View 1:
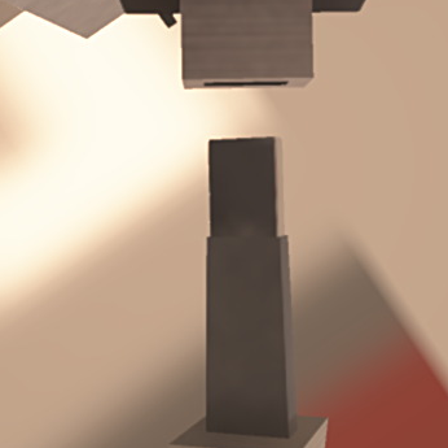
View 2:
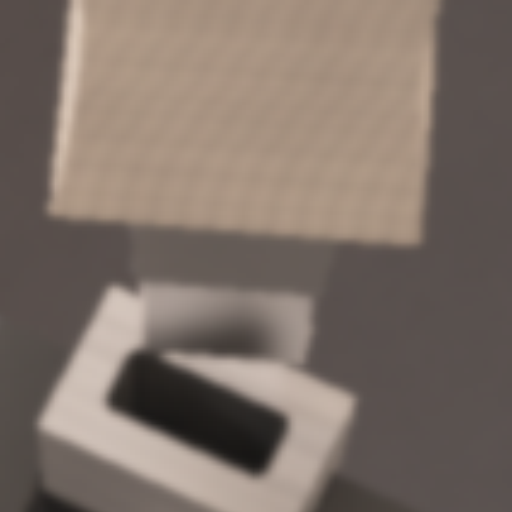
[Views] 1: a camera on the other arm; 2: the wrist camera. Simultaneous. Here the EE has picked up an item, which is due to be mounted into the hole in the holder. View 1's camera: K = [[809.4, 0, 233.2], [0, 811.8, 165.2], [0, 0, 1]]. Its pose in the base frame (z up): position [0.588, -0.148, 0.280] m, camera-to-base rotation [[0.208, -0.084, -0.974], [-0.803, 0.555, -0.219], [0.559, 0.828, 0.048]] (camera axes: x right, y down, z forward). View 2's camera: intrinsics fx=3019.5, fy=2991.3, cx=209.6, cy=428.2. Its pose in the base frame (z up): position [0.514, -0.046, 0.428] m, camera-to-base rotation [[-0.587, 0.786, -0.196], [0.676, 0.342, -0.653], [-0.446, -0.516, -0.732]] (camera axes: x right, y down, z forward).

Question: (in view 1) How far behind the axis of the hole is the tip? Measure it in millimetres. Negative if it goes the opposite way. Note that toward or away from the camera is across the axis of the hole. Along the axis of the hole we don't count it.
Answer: 3.5
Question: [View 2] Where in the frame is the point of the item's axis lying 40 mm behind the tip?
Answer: (246, 94)
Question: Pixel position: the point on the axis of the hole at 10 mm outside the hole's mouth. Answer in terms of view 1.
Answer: (247, 151)
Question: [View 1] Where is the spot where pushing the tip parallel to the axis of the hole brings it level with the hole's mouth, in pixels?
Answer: (243, 86)
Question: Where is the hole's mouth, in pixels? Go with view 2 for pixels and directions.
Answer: (197, 412)
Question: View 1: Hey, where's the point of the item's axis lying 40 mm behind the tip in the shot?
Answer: (251, 403)
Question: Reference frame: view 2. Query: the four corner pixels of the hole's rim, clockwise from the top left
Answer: (132, 341), (295, 417), (263, 483), (98, 406)
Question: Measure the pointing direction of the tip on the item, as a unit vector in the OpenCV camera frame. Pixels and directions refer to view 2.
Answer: [-0.02, 0.29, 0.96]
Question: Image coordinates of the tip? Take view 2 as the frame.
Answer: (224, 333)
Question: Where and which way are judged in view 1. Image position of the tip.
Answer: (244, 138)
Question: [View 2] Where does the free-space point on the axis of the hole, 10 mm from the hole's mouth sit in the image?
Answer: (200, 366)
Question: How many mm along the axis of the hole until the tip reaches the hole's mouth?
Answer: 7.8 mm
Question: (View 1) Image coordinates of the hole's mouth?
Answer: (245, 83)
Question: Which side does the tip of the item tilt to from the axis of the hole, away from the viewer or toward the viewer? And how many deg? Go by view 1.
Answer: 0 degrees
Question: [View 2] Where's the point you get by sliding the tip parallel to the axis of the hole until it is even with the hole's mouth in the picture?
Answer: (221, 370)
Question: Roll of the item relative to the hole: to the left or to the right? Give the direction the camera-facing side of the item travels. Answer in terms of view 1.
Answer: Left
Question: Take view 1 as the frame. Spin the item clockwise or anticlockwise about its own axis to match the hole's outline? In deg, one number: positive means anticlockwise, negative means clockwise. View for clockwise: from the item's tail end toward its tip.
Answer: -21
